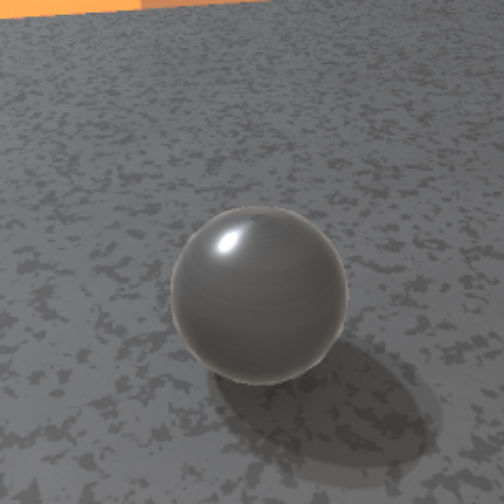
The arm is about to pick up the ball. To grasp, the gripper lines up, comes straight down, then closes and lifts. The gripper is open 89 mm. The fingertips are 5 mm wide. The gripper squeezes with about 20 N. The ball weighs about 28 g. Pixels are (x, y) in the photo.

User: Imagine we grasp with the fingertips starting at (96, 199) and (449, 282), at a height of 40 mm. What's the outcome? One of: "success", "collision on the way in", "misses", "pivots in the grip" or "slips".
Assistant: slips
